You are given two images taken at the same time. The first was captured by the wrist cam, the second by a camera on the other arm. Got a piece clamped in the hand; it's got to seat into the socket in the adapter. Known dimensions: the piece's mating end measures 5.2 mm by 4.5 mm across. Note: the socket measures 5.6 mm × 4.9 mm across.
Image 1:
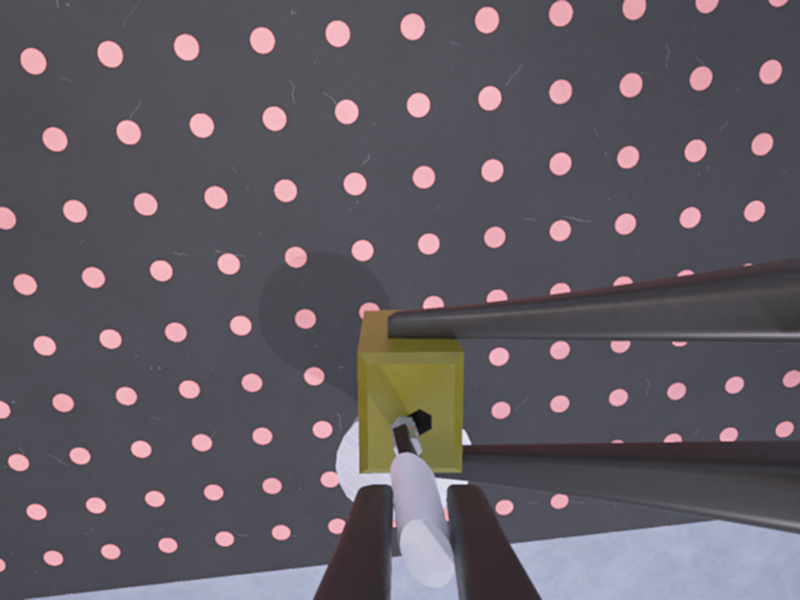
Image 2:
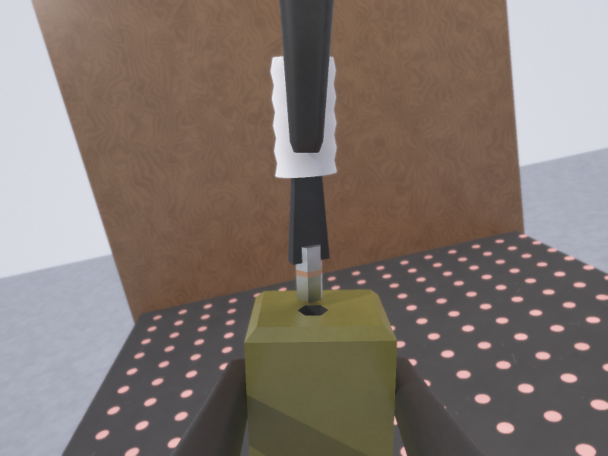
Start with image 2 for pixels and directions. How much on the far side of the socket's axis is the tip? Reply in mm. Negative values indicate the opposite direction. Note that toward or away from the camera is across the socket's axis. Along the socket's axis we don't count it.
3
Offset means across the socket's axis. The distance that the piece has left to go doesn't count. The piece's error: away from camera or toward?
Away from the camera.
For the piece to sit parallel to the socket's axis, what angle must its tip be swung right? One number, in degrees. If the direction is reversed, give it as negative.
-1
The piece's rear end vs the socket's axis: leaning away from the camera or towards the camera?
Towards
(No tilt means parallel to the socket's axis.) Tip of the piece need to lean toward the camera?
Yes
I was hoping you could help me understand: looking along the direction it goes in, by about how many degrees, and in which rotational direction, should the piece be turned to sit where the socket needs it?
23° clockwise
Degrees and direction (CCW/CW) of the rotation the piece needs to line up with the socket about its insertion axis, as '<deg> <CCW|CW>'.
23 CW
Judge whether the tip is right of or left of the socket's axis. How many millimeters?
Left, 1 mm
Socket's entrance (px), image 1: [419, 422]
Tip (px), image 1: [403, 427]
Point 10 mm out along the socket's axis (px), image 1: [422, 442]
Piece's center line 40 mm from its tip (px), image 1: [425, 543]
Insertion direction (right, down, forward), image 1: [-0.03, -0.18, 0.98]
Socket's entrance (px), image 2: [312, 310]
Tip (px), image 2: [309, 297]
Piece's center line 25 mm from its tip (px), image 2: [306, 163]
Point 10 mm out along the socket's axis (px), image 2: [312, 257]
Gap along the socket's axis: 1 mm
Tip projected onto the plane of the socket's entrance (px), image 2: [310, 303]
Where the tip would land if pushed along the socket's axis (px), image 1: [403, 424]
